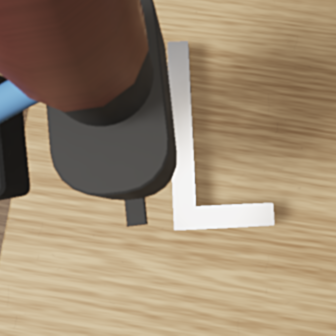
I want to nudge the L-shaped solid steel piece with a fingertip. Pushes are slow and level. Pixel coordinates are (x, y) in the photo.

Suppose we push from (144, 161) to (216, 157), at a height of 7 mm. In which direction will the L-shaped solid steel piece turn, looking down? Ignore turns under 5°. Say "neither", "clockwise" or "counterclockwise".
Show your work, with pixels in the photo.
In the photo, it goes mostly right.
The center of mass is at (196, 158).
The push's line passes through the center of mass.
Pushing right, through the center of mass, slides it with almost no turn.
Answer: neither
